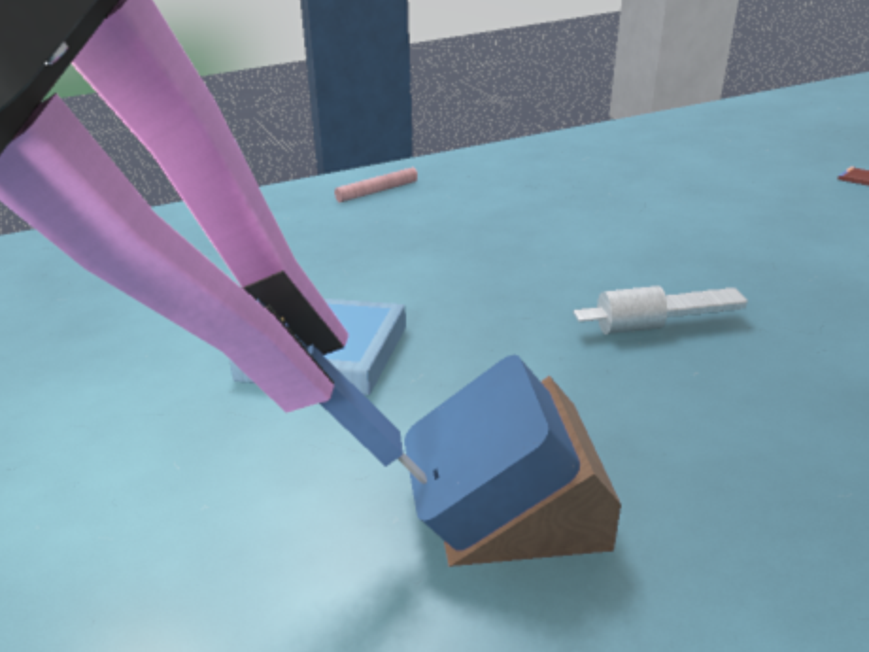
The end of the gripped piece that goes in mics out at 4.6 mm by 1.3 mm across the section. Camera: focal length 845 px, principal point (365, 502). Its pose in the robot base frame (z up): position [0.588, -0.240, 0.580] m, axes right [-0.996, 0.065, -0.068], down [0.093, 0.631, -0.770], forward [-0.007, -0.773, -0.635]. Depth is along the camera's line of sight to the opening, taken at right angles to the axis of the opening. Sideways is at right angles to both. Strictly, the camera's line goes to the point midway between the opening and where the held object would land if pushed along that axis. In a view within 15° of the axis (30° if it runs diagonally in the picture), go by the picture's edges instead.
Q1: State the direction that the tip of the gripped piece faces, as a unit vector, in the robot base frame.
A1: [-0.60, 0.05, -0.80]
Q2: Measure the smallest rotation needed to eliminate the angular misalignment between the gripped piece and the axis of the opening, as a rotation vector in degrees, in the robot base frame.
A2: [-2, 0, 2]
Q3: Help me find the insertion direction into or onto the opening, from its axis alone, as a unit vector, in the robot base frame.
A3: [-0.60, 0.00, -0.80]
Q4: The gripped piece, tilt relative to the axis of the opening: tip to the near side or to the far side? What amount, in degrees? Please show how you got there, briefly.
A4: Tip at (425, 480)
30 mm back along its center line: (359, 416)
If it were straight, that would be at (360, 419)
The difference has a component of 2.4 px to the far side
At about 1.58 px/mm, that's 2.4 / 1.58 = 1.5 mm
Its rear end leans asin(1.5 / 30) = 3° that way, so its tip points to the near side
So: 3 degrees to the near side
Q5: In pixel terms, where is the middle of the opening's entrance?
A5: (436, 474)
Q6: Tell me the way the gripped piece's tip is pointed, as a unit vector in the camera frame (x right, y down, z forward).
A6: [0.66, 0.59, 0.47]
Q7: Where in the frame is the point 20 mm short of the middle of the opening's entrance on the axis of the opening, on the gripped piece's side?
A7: (393, 434)
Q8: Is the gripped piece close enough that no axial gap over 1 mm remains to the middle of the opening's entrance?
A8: yes
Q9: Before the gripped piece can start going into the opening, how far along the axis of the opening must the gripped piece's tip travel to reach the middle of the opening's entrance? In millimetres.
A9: 0.6 mm
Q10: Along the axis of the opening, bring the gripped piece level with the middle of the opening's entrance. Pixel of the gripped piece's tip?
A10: (426, 481)
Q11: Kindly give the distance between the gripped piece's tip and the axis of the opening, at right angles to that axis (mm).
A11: 3.7
